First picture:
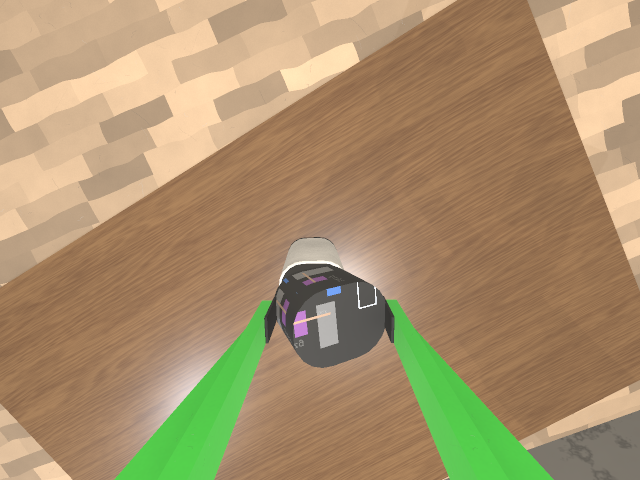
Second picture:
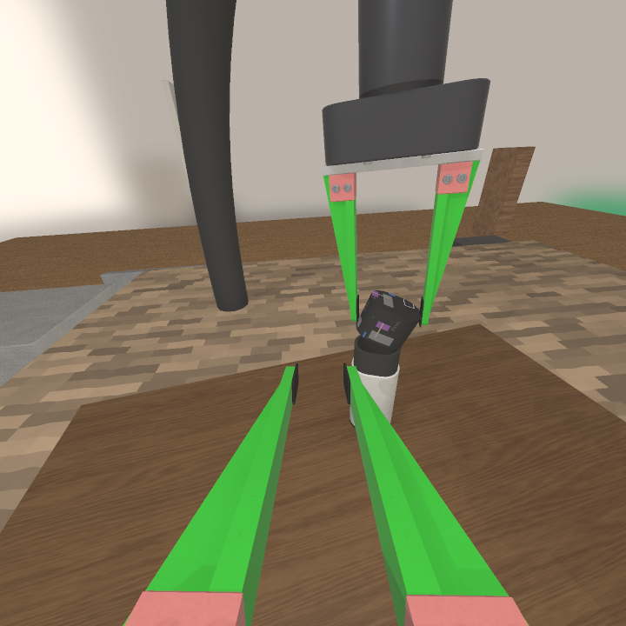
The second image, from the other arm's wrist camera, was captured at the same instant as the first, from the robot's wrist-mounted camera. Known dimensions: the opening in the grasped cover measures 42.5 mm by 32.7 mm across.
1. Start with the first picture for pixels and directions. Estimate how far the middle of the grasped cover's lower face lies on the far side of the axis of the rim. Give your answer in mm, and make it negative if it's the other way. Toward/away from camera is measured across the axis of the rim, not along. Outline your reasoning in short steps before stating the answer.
The first picture: leading end at (315, 299), rim at (314, 301)
The second picture: leading end at (378, 333), rim at (377, 344)
Let g be the gap along the axis, d the offset away from the first picture's camera, and s the offset to the right in the first picture
s ≈ 0.5 mm
In the first picture it looks -1.2 mm out along the axis: 0.39 g + 0.92 d = -1.2
In the second picture it looks 9.8 mm out along the axis: 0.8 g - 0.61 d + 0.01 s = 9.8
Solving: g = 8.5 mm, d = -4.9 mm
Answer: -4.9
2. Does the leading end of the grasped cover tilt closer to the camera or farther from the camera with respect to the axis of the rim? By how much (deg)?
farther, 1°
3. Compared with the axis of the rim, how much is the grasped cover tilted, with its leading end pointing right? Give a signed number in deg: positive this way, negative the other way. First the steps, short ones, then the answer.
Leading end at (315, 299)
30 mm back along its center line: (339, 321)
If it were straight, that would be at (316, 326)
The difference has a component of 23.9 px right
At about 2.26 px/mm, that's 23.9 / 2.26 = 10.6 mm
Its back end leans asin(10.6 / 30) = 21° that way, so its leading end points left
Answer: -21
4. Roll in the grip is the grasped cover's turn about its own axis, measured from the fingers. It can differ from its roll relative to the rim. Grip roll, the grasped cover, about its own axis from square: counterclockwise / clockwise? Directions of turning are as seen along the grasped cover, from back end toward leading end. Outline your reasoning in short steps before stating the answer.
Across its leading end, its midline runs from (273, 310) to (352, 290)
Square in the fingers, that would run from (273, 306) to (352, 293)
So it's rolled about 5° counterclockwise
Answer: counterclockwise
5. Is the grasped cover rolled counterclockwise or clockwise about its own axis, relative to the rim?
counterclockwise
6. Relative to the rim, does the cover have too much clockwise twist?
No.
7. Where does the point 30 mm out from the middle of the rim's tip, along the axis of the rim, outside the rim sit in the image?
(314, 327)
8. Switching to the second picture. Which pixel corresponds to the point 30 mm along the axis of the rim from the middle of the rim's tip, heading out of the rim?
(380, 316)
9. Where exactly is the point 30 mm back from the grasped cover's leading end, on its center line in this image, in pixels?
(394, 307)
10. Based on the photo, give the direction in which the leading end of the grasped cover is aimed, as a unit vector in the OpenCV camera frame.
[-0.30, 0.78, 0.55]
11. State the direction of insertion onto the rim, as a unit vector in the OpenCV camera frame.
[0.05, 0.86, 0.52]
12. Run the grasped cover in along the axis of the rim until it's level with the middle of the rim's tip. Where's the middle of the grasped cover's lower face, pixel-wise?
(378, 340)
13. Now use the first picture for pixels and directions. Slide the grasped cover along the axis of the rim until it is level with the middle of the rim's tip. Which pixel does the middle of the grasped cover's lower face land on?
(314, 293)
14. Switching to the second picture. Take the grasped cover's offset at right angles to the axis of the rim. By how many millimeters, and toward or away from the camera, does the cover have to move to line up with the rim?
4.9 mm toward the camera.
